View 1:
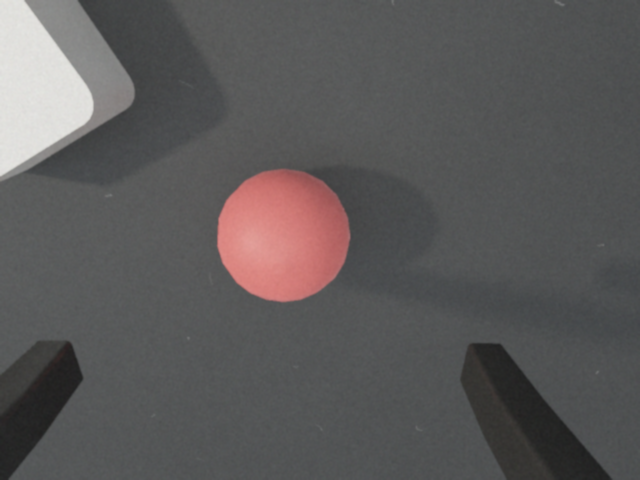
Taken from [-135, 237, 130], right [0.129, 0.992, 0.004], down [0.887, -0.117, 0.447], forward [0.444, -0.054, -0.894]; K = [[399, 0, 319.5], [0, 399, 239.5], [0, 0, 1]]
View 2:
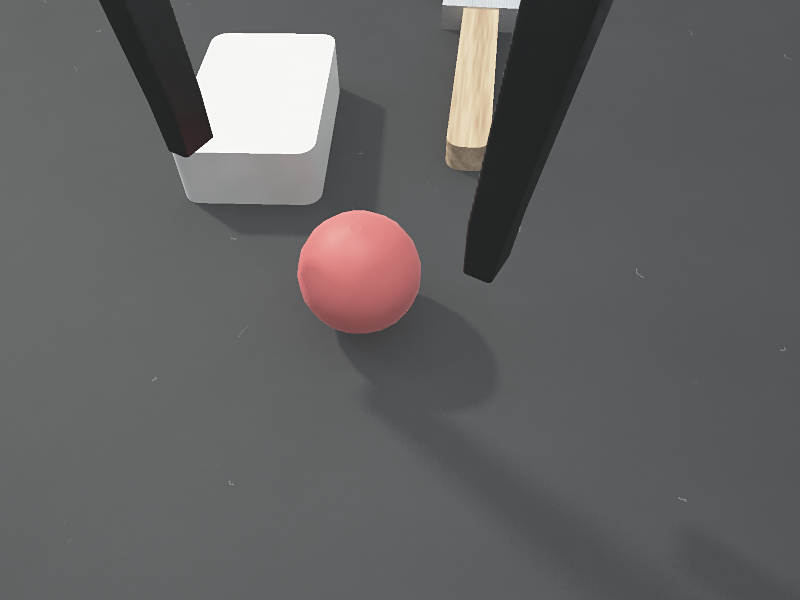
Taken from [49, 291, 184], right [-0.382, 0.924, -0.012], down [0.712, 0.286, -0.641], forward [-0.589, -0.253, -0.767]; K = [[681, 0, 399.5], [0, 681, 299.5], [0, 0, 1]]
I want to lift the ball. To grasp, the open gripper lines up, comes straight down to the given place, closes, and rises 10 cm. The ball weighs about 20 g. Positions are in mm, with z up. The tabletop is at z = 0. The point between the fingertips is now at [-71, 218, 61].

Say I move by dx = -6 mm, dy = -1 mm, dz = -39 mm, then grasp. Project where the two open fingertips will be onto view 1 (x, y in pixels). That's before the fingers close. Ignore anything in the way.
[133, 255] and [419, 257]

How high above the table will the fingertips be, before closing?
23 mm

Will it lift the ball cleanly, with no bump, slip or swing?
Yes.

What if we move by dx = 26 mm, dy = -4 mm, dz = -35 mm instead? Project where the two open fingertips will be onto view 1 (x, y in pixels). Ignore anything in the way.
[154, 344] and [415, 346]

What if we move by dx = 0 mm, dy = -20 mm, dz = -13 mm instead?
[30, 334] and [370, 336]

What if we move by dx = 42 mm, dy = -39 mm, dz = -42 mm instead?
[84, 374] and [319, 375]

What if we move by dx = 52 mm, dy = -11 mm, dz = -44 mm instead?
[166, 383] and [394, 385]

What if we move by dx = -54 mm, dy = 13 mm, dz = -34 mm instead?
[114, 87] and [478, 91]

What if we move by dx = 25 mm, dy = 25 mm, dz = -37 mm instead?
[238, 330] and [501, 331]

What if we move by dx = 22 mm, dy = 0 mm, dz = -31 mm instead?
[157, 341] and [429, 343]
